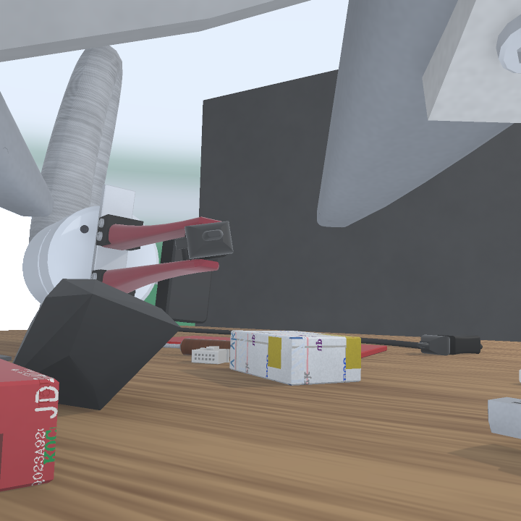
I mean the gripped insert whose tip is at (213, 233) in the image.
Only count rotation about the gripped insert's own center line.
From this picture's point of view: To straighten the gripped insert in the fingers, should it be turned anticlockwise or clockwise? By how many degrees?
Clockwise, 14°
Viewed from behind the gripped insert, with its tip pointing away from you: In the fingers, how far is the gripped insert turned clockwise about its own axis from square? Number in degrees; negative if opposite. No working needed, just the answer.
14
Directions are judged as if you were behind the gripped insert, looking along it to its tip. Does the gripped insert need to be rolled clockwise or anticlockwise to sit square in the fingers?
Anticlockwise
